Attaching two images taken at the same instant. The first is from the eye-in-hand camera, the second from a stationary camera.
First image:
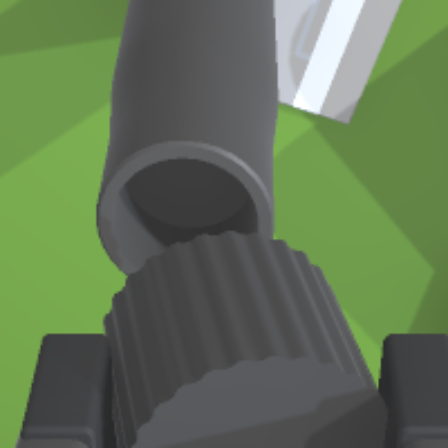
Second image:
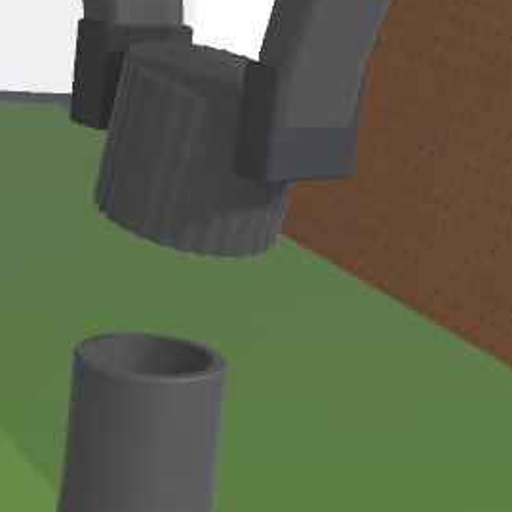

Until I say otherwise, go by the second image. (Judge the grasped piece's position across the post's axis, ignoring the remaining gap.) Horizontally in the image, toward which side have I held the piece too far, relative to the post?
The right.

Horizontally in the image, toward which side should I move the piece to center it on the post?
The left.

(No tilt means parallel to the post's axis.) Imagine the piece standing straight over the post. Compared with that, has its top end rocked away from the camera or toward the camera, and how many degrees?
Toward the camera, 8 degrees.

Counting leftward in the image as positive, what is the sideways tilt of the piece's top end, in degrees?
-8°

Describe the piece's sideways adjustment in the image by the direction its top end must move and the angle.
Left, 8°

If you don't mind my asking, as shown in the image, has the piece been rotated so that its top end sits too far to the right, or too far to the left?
Its top end sits 8° too far to the right.

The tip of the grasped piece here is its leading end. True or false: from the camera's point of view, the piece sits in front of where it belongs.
True
